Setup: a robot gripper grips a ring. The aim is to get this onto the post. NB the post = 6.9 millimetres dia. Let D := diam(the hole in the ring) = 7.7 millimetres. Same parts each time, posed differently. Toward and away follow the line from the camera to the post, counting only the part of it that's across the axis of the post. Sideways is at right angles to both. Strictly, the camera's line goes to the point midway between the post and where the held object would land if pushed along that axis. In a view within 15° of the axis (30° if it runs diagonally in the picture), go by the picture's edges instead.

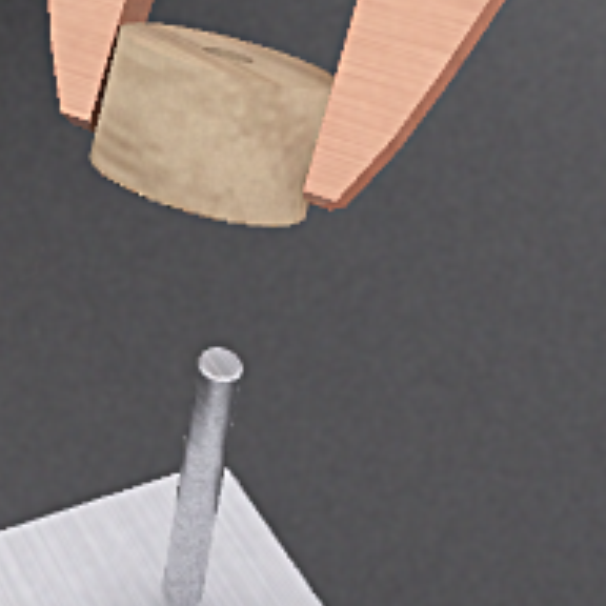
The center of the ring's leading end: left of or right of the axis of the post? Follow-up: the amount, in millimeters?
7.5 mm left
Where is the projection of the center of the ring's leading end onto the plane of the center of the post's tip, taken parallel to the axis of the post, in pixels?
[175, 326]

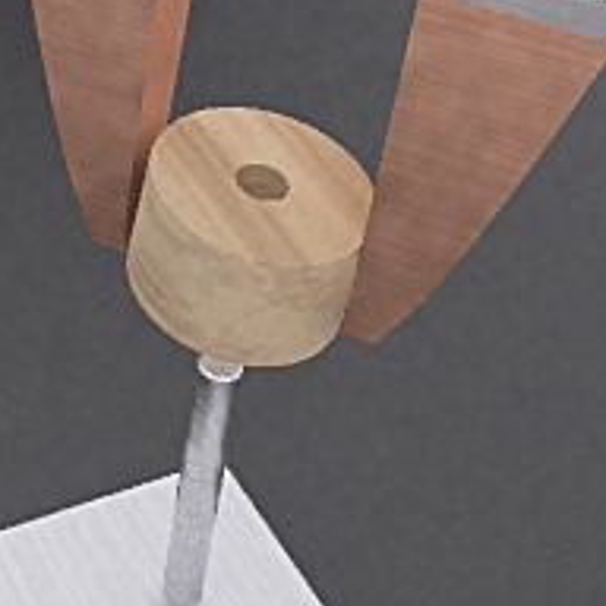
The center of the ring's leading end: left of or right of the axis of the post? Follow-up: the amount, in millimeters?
0.0 mm
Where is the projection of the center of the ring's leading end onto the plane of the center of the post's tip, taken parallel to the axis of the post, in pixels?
[221, 356]

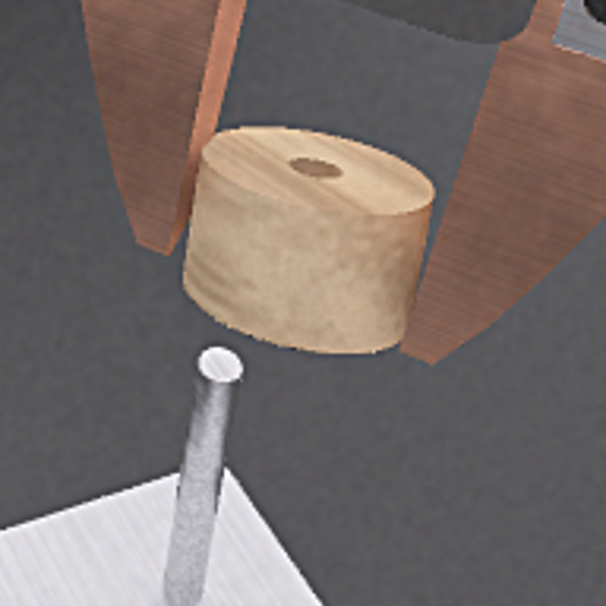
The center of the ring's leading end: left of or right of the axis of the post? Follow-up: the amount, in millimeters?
8.9 mm right
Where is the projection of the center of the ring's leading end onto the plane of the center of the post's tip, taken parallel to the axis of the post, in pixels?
[276, 391]

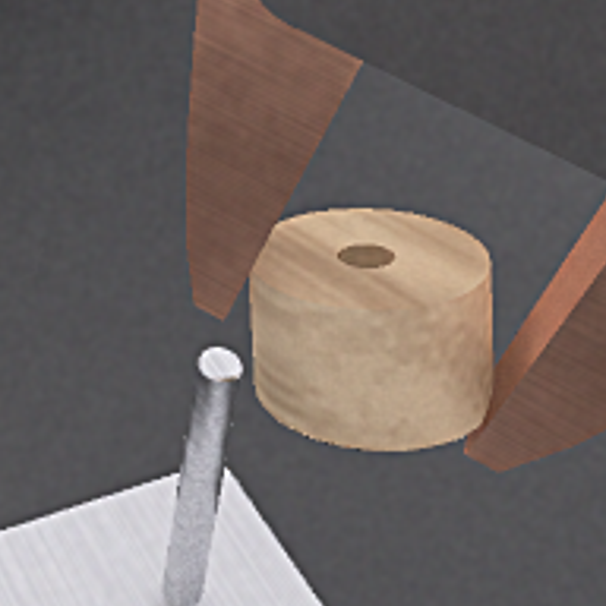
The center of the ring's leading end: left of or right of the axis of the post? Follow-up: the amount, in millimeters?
21.6 mm right
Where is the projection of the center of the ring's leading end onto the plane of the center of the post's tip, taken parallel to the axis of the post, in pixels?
[358, 447]

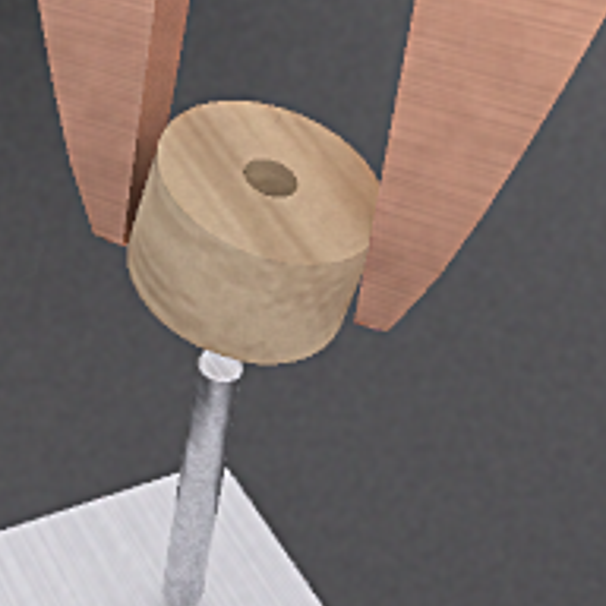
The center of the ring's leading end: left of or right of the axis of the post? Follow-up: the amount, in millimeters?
0.0 mm
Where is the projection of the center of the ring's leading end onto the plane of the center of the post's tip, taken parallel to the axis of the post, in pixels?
[219, 364]

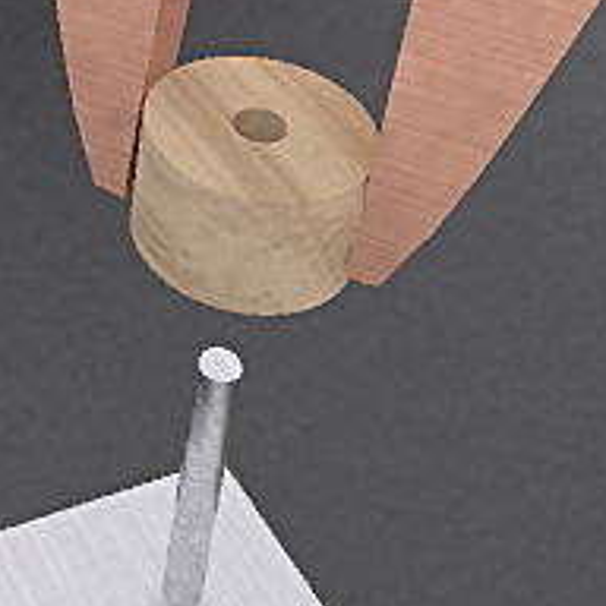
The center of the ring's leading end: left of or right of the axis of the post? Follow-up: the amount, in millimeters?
0.0 mm
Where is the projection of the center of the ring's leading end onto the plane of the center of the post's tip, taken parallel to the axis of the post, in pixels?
[220, 362]

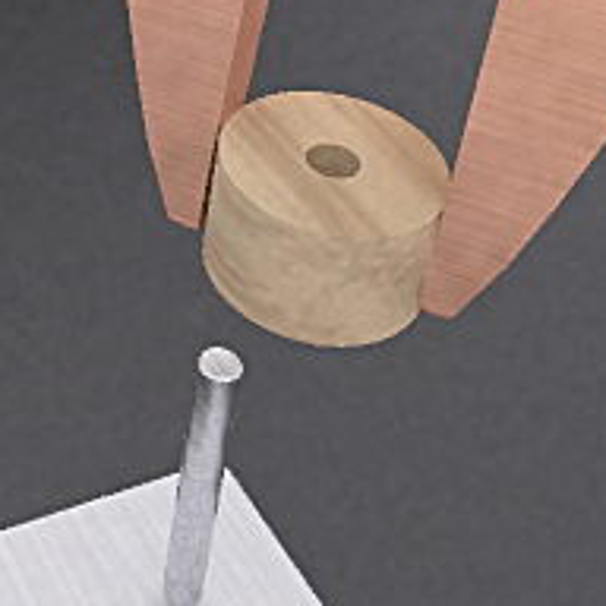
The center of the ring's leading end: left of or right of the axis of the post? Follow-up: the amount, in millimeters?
10.6 mm right
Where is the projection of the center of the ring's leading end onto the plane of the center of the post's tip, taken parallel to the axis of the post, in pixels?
[294, 354]

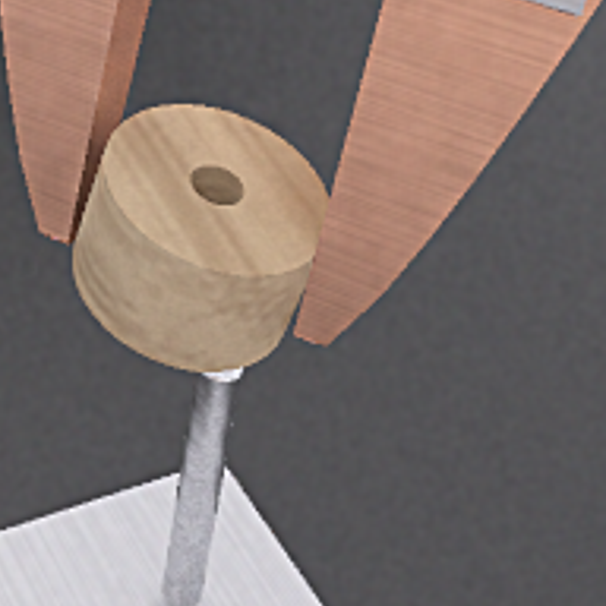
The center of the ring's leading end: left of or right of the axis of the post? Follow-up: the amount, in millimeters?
7.7 mm left
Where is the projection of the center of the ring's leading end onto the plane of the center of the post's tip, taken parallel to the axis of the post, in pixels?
[166, 372]
